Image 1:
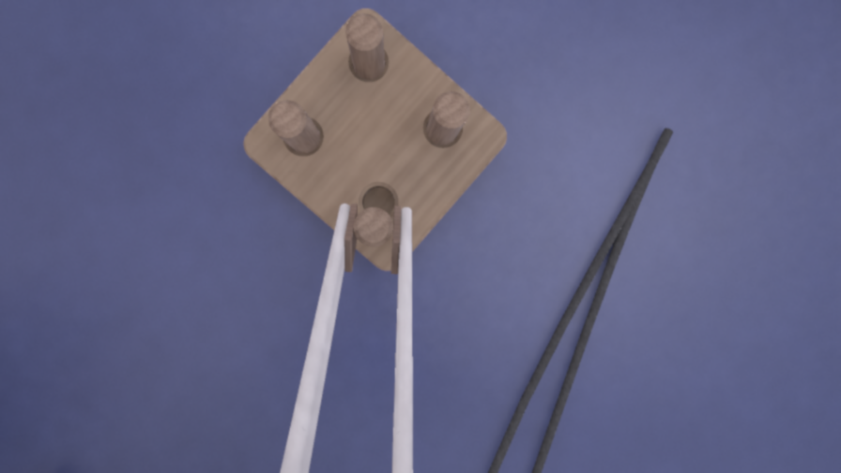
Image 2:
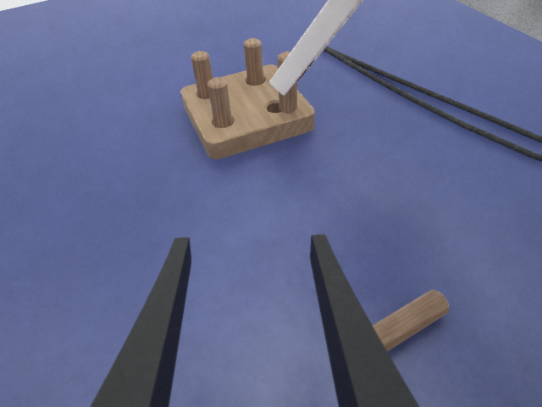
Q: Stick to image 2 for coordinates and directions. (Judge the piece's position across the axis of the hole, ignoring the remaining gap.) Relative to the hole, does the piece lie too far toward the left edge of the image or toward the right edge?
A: It lies too far toward the right edge.
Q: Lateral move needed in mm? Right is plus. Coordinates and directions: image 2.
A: -7.8 mm
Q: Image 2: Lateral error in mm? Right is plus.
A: 7.8 mm
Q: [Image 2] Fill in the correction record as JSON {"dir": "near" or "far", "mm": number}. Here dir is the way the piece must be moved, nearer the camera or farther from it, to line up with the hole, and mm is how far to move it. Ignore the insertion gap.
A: {"dir": "far", "mm": 4.4}
